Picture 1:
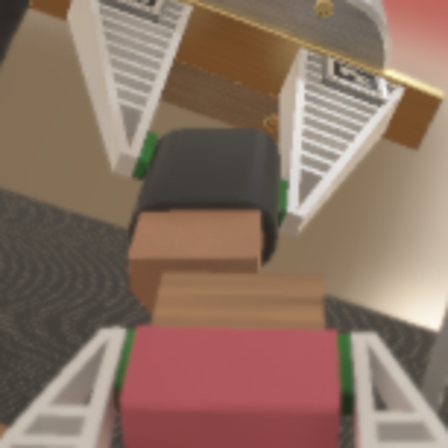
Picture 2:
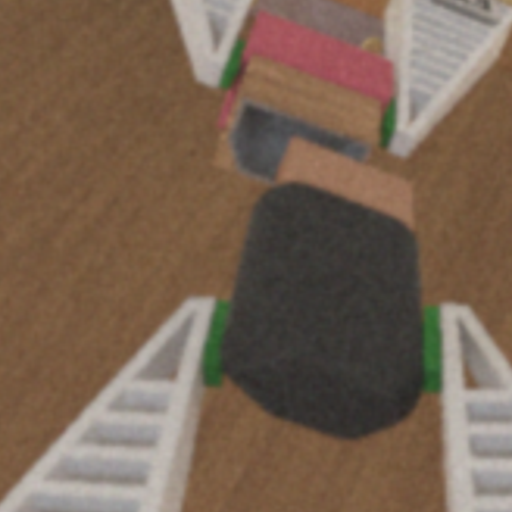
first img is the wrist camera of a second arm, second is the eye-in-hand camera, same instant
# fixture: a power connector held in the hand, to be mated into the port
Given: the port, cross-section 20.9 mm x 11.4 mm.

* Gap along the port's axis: 7 mm
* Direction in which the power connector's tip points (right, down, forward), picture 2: [-0.06, -0.49, 0.87]
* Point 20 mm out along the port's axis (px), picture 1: (248, 250)
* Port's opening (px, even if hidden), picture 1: (242, 312)
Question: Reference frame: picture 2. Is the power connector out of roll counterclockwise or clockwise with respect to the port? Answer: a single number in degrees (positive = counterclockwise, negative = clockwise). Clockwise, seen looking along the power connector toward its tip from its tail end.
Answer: -1.6
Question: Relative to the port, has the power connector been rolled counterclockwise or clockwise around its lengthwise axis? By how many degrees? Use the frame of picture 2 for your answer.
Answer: 1.6° clockwise
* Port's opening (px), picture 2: (294, 154)
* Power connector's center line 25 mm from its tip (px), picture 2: (331, 269)
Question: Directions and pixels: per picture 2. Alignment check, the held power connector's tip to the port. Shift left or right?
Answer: Left
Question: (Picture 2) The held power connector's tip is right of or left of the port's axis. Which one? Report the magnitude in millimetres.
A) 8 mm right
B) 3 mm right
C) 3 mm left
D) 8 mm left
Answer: A
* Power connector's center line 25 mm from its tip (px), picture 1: (206, 216)
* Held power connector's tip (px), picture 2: (339, 187)
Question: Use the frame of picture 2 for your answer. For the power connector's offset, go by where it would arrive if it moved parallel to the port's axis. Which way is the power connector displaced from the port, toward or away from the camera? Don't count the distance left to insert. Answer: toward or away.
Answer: away
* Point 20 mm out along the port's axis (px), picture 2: (283, 213)
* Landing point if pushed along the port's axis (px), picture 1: (190, 308)
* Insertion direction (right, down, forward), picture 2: [-0.06, -0.49, 0.87]
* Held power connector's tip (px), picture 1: (193, 287)
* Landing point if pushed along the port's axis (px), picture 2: (341, 169)
